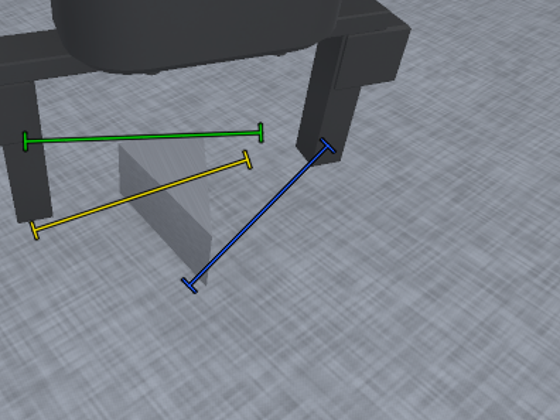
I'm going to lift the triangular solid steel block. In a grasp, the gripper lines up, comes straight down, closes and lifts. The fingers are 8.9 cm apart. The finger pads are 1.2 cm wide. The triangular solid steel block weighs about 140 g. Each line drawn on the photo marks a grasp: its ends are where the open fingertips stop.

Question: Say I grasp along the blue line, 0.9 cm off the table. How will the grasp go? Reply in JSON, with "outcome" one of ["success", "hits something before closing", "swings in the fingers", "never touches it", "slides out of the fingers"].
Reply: {"outcome": "success"}
